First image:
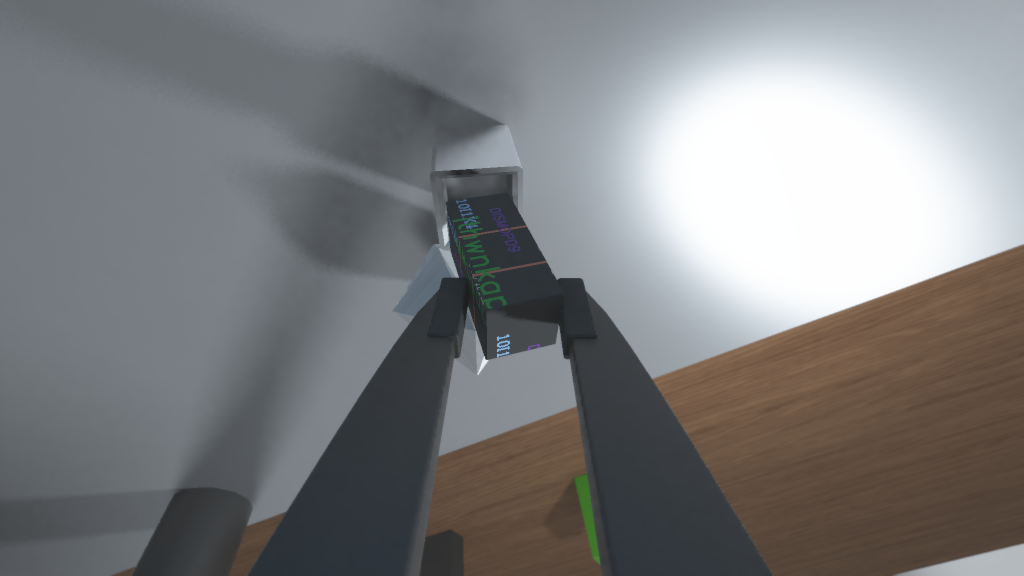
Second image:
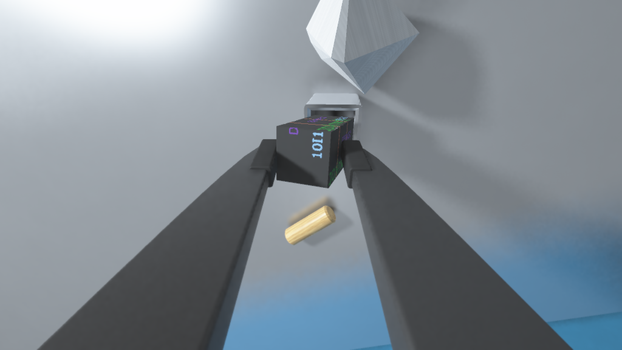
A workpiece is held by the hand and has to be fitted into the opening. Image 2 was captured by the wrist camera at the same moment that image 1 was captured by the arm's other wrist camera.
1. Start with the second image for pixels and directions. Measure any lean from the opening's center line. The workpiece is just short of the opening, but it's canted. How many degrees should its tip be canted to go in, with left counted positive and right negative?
+11.8°
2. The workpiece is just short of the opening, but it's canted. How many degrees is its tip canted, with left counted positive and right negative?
-11.8°
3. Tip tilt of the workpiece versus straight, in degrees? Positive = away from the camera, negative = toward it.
+5.6°
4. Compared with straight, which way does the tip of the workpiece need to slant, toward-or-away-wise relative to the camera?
Toward the camera
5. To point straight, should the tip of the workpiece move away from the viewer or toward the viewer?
toward
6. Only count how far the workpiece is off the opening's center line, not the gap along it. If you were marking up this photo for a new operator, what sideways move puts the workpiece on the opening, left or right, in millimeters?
Left, 1 mm
